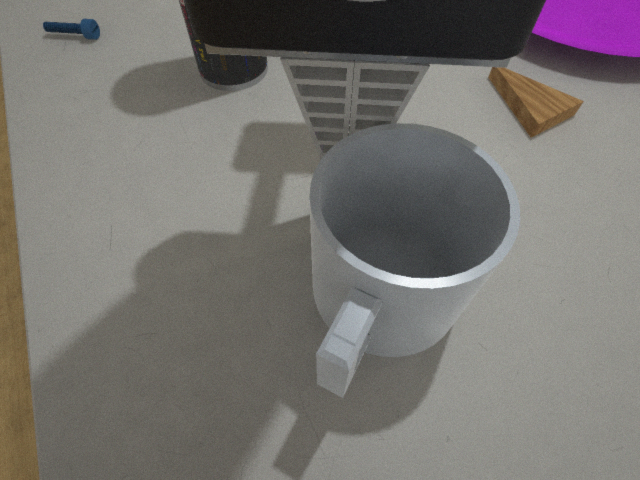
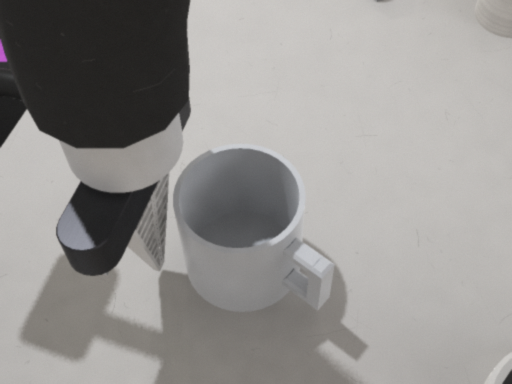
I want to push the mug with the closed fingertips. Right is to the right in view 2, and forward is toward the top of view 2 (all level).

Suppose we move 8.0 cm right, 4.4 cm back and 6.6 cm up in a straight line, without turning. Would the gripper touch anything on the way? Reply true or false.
true
